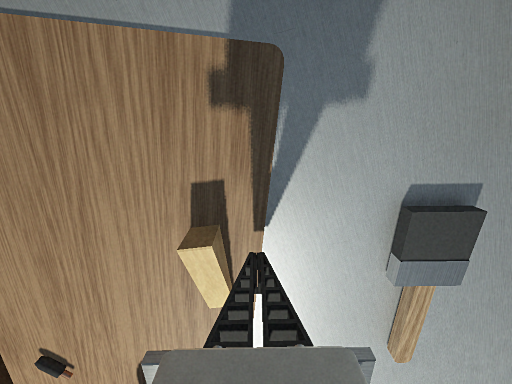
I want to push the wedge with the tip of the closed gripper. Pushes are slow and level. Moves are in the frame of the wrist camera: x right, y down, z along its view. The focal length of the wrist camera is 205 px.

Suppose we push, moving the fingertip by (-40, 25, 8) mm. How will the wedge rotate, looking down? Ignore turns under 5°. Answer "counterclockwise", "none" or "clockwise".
clockwise

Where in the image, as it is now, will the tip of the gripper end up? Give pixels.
(210, 282)

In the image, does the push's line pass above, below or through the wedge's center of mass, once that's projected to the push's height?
Below it
